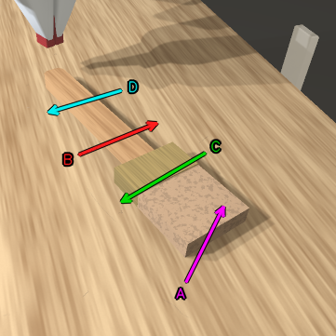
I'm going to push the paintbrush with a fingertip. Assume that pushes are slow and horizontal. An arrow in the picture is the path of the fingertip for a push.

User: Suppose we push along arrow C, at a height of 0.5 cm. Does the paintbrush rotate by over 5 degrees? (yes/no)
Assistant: yes
